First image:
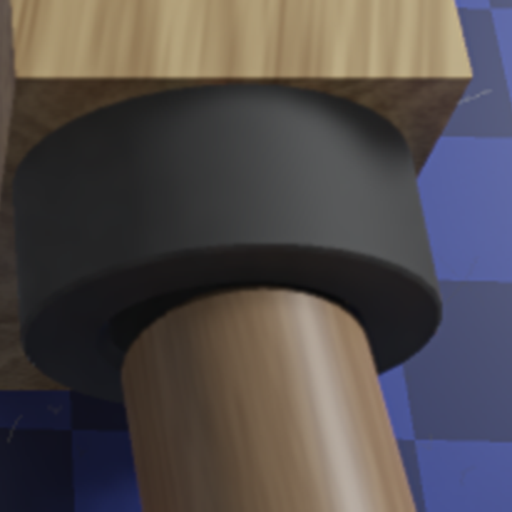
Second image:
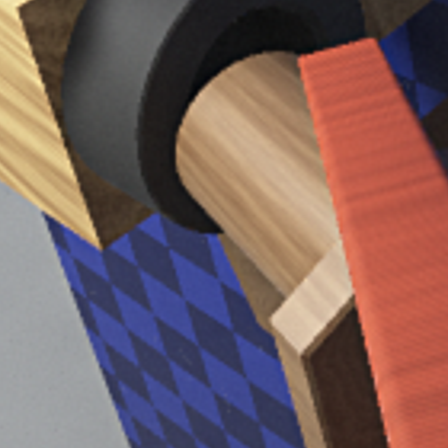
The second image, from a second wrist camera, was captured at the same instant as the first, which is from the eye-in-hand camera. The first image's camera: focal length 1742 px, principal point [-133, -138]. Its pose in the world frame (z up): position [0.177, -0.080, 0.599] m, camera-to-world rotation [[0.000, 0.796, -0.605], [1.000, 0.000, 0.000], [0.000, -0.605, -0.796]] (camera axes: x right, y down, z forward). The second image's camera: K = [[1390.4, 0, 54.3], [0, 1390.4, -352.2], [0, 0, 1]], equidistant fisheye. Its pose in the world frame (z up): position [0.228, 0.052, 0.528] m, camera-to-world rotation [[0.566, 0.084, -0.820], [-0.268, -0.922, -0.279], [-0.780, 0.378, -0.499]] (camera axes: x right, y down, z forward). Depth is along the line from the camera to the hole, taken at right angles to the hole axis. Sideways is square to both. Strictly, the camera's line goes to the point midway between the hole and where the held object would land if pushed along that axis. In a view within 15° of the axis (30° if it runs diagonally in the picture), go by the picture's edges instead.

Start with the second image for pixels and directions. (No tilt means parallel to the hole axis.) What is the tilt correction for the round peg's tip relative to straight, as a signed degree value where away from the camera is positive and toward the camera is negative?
-10°
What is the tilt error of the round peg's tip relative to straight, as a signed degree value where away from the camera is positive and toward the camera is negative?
+10°
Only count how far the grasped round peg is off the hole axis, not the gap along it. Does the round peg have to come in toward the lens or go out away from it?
out
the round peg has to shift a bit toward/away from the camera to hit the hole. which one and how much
away, 3 mm
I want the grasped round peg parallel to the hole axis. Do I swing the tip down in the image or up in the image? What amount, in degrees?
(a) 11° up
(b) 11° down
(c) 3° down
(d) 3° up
b
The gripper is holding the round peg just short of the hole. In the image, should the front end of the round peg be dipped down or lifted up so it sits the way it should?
down
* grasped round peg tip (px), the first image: [239, 347]
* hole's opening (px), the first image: [228, 337]
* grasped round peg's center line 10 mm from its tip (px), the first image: [262, 450]
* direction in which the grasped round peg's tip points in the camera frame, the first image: [-0.02, -0.62, 0.78]
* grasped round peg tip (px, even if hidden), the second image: [249, 125]
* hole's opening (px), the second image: [261, 94]
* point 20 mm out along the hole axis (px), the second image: [384, 150]
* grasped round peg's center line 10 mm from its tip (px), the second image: [291, 164]
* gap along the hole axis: 3 mm
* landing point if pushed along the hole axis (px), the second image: [233, 117]
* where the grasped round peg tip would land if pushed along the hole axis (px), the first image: [235, 315]
